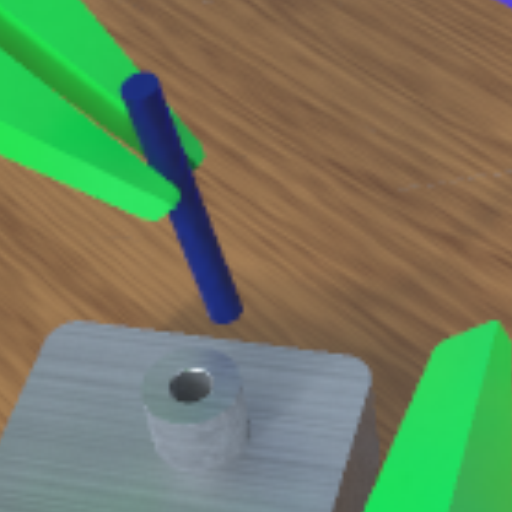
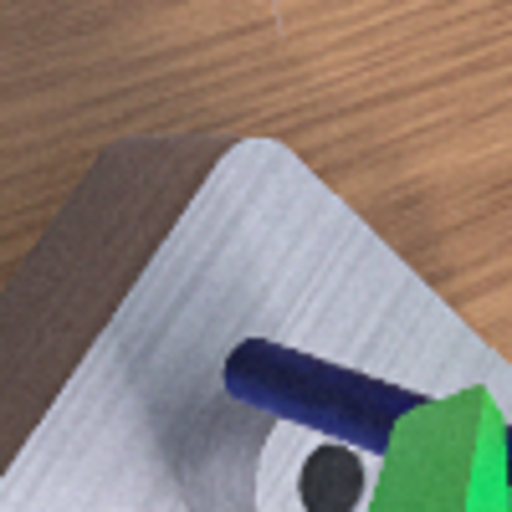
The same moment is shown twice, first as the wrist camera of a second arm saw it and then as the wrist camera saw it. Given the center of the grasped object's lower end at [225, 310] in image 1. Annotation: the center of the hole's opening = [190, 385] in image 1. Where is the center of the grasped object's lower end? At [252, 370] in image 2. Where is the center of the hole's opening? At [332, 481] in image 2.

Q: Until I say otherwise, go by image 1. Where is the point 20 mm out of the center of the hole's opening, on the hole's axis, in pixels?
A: [170, 294]

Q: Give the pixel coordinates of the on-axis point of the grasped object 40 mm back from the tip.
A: [156, 131]

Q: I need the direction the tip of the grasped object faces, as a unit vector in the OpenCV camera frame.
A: [0.08, 0.59, 0.80]

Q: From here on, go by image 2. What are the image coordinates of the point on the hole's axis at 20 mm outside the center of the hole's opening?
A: [479, 510]

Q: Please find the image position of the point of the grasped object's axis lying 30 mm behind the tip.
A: [483, 455]

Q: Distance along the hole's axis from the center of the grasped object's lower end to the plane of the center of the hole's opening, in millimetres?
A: 2.2 mm

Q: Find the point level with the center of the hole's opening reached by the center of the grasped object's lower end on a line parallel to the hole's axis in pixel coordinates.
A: [237, 367]

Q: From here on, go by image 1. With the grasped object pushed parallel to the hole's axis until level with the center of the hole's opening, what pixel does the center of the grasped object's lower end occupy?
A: [227, 320]

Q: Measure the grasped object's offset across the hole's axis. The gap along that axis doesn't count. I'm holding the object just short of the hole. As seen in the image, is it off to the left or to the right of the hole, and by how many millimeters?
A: To the right, 7.8 mm

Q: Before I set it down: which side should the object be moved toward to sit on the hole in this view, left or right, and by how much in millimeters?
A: Left, 7.8 millimeters

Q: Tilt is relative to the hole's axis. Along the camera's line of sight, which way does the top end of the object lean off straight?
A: Toward the camera

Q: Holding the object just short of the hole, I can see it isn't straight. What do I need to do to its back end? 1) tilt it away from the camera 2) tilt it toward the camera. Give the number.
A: 1

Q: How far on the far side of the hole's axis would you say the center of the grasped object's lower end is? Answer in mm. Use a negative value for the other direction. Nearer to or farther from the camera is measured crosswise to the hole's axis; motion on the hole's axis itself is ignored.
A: 11.6

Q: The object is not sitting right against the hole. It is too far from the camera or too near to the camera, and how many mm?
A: Too far from the camera, by 11.6 mm.

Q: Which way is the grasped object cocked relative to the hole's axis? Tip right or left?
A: Right

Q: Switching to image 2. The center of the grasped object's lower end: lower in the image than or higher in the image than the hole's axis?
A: Higher

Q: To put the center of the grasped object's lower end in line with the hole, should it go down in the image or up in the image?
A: Down

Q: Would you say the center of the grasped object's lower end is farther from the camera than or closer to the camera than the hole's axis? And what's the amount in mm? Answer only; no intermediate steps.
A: Closer, 11.5 mm
